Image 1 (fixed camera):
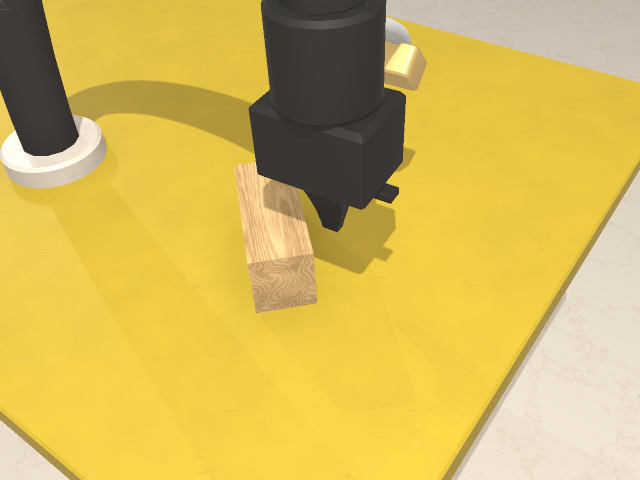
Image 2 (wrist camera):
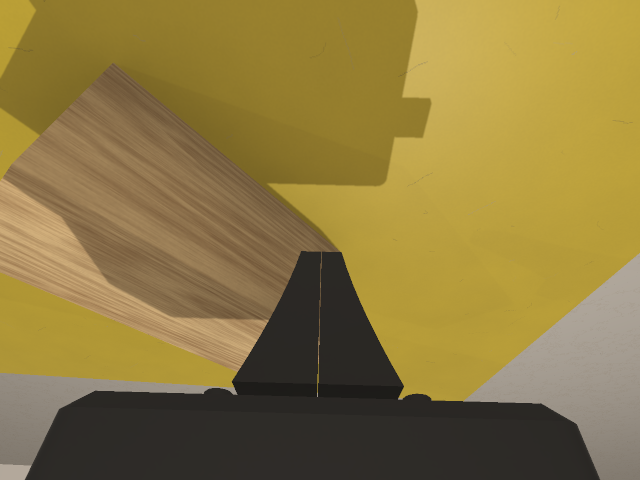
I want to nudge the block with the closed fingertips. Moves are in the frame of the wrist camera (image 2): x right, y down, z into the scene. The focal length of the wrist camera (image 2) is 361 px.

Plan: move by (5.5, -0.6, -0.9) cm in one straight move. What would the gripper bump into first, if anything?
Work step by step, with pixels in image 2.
Path of the gripper's tip: (321, 257) to (514, 236)
Height above the table: 3.7 cm to 3.7 cm
Nothing is in the way.
Answer: Nothing
